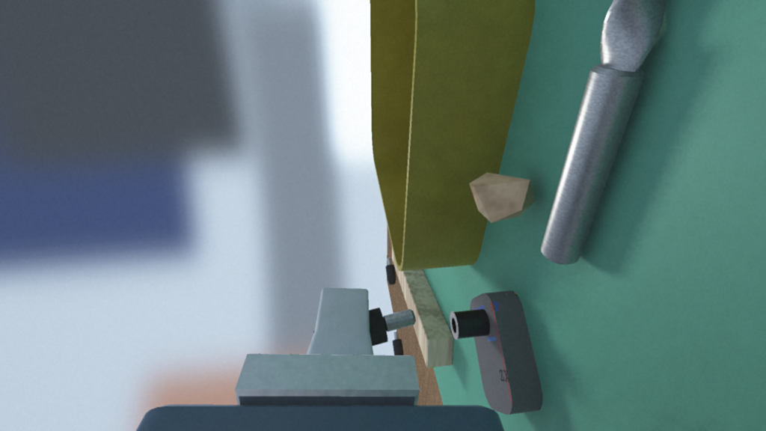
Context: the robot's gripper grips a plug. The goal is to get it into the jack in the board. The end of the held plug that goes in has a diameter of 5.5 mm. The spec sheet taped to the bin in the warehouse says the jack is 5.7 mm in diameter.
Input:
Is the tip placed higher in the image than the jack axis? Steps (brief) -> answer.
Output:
Tip at (414, 316), jack at (454, 325)
Gap along the axis ≈ 16.5 mm
Pushed straight in, it lands at (460, 311)
Its miss has a component of 13.3 px toward the top of the picture
Scale that way ≈ 2.88 px/mm
Offset = 13.3 / 2.88 = 4.6 mm
=> yes
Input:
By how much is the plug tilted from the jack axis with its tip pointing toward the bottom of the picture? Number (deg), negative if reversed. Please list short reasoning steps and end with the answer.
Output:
Tip at (414, 316)
10 mm back along its center line: (386, 323)
If it were straight, that would be at (385, 319)
The difference has a component of 4.6 px toward the bottom of the picture
At about 3.03 px/mm, that's 4.6 / 3.03 = 1.5 mm
Its rear end leans asin(1.5 / 10) = 9° that way, so its tip points toward the top of the picture
=> -9
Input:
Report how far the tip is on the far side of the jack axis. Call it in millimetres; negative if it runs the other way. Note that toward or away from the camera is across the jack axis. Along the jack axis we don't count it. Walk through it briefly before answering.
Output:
Tip at (414, 316), jack at (454, 325)
Gap along the axis ≈ 16.5 mm
Pushed straight in, it lands at (460, 311)
Its miss has a component of 8.1 px nearer to the camera
Scale that way ≈ 0.75 px/mm
Offset = 8.1 / 0.75 = 10.8 mm
=> -10.8
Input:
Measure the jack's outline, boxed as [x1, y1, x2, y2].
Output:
[451, 317, 456, 333]
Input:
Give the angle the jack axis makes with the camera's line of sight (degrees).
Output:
75
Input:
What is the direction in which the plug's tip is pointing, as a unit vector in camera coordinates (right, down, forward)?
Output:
[0.97, -0.22, 0.15]
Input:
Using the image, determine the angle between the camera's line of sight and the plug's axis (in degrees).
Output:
81
